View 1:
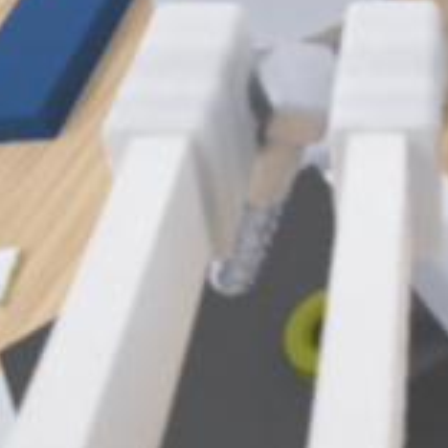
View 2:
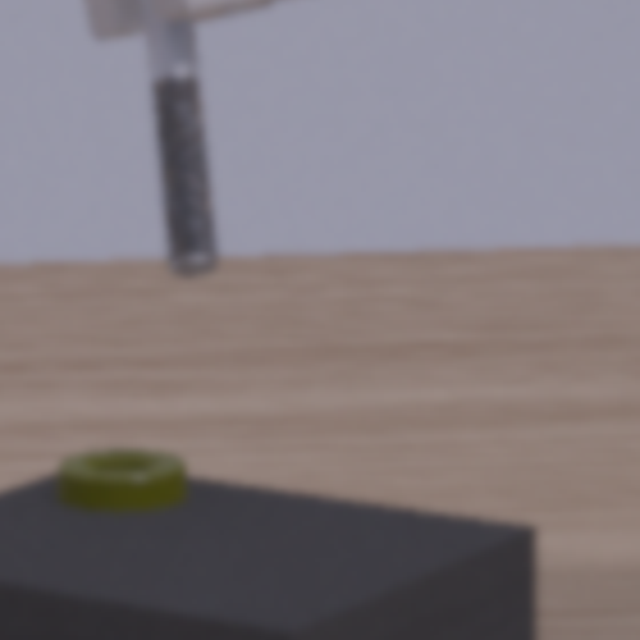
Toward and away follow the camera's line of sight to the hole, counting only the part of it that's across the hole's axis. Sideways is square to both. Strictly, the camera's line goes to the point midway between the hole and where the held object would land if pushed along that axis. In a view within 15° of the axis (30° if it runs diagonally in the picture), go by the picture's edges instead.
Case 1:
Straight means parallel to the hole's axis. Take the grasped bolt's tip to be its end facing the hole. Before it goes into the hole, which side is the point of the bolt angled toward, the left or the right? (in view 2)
It's angled toward the right.
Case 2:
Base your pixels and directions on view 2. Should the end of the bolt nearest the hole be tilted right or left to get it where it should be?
left
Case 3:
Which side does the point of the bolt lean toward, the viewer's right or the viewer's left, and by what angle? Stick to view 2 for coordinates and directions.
The viewer's right, 4°
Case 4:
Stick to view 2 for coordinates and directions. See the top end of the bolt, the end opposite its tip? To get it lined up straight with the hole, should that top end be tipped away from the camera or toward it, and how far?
Toward the camera, 32 degrees.
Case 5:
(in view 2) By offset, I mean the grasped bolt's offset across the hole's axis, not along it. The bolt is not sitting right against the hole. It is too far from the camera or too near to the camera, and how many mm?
Too near to the camera, by 3.4 mm.
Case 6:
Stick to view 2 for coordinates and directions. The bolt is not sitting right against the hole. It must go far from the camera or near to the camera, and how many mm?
Far from the camera, by 3.4 mm.
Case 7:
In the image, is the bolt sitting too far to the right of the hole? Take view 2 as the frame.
Yes
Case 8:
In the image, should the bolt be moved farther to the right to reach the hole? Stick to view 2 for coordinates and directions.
No
